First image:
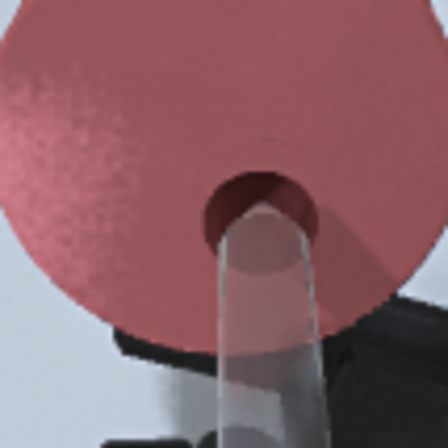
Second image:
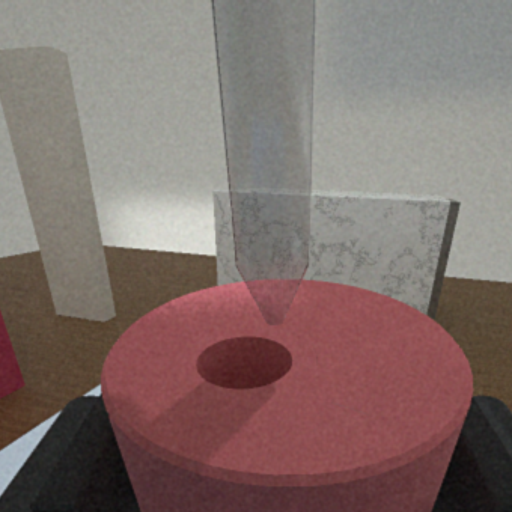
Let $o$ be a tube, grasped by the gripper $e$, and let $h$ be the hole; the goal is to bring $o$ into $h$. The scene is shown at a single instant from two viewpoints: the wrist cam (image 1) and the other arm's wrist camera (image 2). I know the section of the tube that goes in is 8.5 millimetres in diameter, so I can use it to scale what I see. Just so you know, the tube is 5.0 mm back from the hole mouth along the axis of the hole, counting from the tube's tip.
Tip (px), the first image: [262, 212]
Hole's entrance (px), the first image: [260, 224]
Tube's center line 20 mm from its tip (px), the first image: [268, 328]
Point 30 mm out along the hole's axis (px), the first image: [265, 398]
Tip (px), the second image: [274, 321]
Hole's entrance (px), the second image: [244, 360]
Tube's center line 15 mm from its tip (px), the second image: [270, 192]
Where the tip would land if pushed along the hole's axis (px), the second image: [275, 355]
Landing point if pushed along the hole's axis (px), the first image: [261, 189]
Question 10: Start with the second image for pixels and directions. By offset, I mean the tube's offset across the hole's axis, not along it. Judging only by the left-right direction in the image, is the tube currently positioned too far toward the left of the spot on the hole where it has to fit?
No
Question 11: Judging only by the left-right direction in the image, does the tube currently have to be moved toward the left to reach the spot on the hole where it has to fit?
Yes
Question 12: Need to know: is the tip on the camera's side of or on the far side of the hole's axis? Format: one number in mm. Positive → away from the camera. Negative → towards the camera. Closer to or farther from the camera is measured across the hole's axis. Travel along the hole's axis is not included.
0.9
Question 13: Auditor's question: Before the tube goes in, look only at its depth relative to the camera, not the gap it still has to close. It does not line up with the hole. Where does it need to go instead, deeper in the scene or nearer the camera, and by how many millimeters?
Nearer the camera, 0.9 mm
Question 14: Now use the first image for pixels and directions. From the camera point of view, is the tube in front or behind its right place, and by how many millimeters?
In front, 4.1 mm
